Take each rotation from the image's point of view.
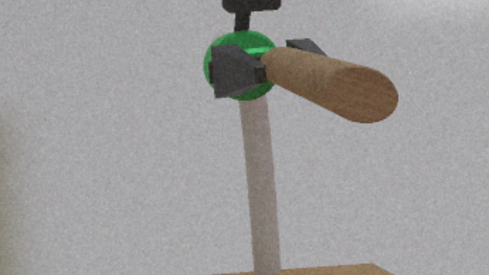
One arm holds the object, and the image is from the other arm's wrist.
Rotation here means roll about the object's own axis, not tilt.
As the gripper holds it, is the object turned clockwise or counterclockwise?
clockwise
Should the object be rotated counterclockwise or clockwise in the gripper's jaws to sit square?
counterclockwise
